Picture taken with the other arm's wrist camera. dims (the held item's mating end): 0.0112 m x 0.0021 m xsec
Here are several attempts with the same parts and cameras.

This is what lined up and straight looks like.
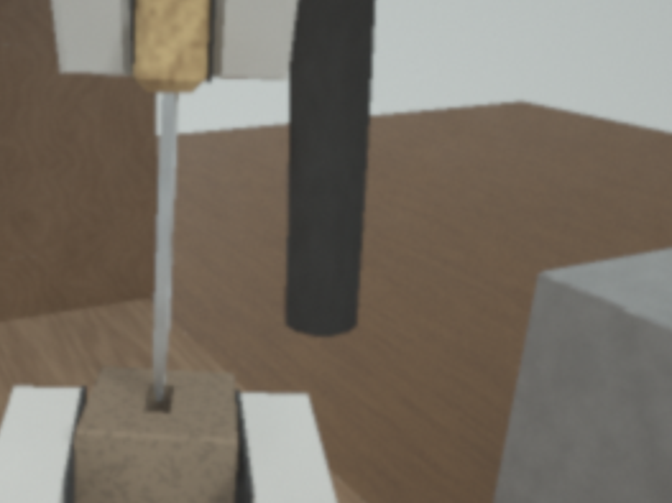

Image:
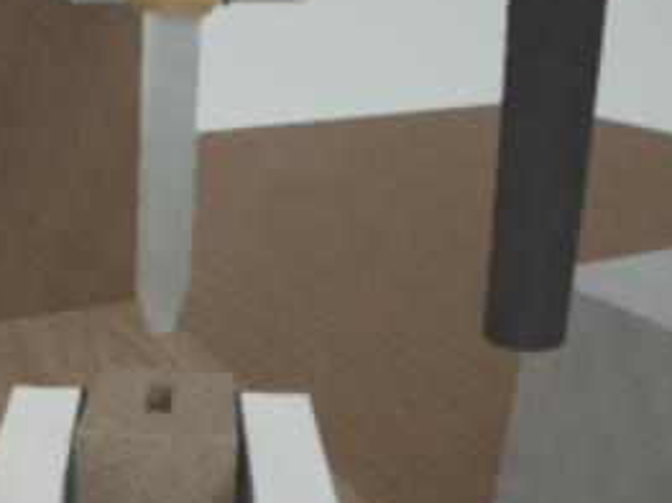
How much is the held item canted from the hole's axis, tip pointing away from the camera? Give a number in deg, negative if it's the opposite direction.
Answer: 0
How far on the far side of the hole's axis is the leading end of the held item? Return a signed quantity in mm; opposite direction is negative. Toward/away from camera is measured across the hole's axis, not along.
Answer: 1.5
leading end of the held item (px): [161, 332]
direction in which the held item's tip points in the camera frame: [-0.03, 0.95, 0.32]

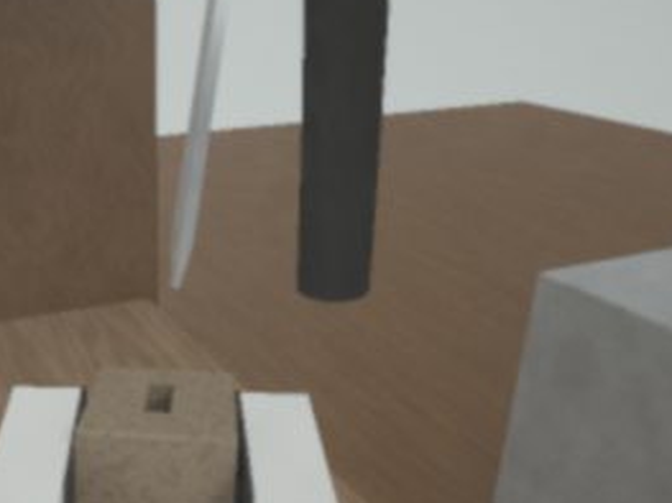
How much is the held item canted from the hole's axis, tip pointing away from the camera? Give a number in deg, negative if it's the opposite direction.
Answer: -5
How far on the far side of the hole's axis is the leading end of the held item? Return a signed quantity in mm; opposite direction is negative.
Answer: -4.0
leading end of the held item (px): [174, 286]
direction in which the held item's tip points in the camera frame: [-0.14, 0.96, 0.24]

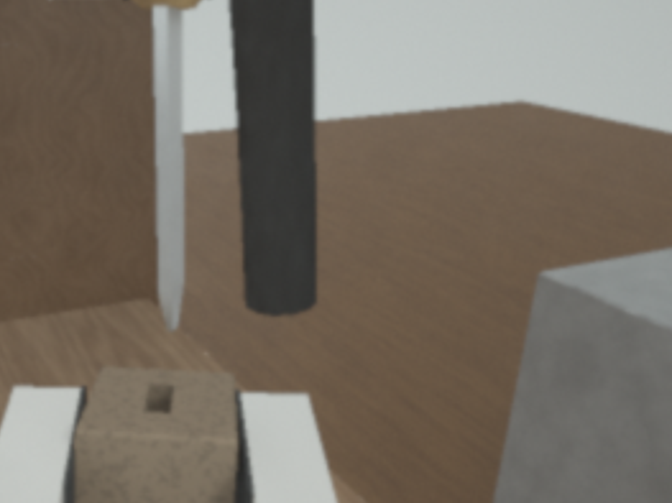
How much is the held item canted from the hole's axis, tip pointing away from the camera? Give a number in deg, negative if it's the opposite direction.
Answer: 0
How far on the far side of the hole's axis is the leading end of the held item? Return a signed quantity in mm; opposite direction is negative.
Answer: 1.3
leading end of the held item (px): [172, 328]
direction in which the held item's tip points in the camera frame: [0.02, 0.95, 0.31]
